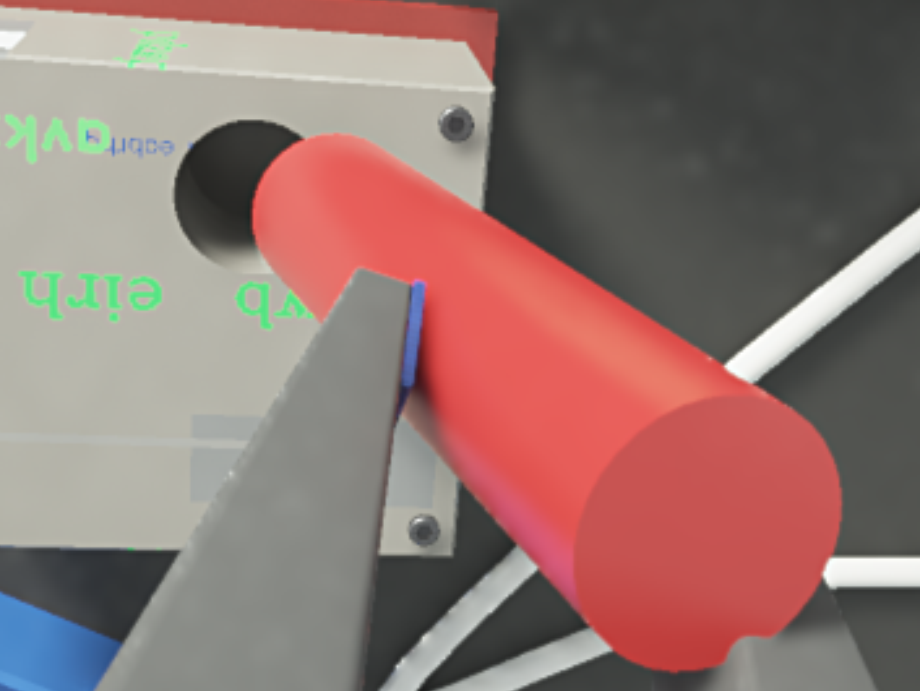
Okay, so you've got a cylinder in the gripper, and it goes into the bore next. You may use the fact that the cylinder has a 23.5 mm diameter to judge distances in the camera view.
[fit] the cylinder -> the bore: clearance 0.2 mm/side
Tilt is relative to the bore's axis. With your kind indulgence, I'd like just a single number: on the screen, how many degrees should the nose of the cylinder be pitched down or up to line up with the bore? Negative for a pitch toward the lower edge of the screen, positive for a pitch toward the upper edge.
+2°

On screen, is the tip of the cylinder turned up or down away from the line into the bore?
down

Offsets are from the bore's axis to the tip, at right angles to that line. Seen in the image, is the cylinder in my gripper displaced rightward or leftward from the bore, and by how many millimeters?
Rightward, 11.6 mm

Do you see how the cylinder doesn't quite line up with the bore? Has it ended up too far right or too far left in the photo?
It's ended up too far right.

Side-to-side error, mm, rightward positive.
11.6 mm

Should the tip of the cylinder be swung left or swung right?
It should be swung right.

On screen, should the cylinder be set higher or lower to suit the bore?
lower

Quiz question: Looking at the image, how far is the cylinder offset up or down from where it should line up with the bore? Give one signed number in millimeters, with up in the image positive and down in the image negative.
+0.8 mm
